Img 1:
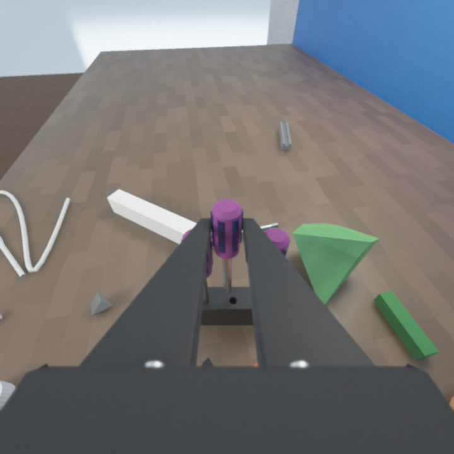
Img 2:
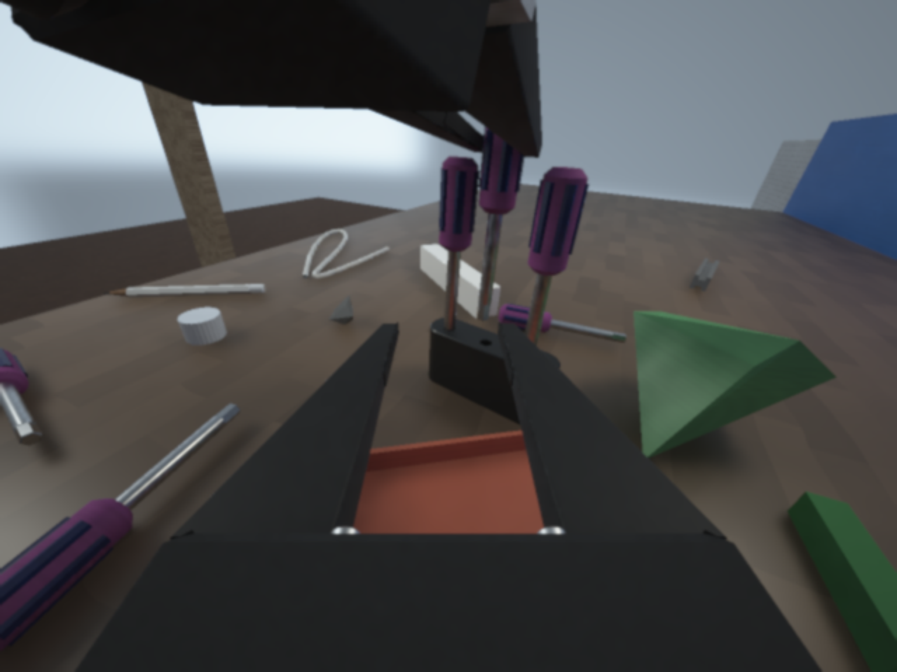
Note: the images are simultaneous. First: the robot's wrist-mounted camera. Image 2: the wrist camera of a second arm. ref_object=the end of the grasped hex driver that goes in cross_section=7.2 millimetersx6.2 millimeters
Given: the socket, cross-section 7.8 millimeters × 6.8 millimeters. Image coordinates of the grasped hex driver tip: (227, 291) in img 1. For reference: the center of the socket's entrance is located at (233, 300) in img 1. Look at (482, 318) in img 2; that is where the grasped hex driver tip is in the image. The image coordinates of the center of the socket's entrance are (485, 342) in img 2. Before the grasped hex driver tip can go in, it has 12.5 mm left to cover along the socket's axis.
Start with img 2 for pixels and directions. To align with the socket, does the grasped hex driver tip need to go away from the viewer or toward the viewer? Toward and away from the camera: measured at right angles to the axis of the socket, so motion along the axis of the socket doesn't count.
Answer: toward
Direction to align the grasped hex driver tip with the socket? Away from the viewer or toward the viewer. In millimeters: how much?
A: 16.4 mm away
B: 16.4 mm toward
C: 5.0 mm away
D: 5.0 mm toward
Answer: D
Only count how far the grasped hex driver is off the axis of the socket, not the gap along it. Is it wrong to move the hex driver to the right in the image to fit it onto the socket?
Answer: No
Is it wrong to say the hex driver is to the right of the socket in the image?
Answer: Yes
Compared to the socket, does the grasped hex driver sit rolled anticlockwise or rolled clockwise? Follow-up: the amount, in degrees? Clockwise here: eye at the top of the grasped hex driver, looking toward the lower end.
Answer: Can't tell exactly from this view: somewhere between 17° clockwise and 14° anticlockwise. A closer look or another angle would help.
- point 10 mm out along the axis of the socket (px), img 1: (233, 295)
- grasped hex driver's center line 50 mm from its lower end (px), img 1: (227, 257)
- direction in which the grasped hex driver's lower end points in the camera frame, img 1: [0.00, 0.68, 0.73]
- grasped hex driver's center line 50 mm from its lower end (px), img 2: (494, 227)
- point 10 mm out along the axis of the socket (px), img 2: (487, 327)
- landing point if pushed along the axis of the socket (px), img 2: (480, 337)
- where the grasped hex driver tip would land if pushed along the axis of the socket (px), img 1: (227, 297)
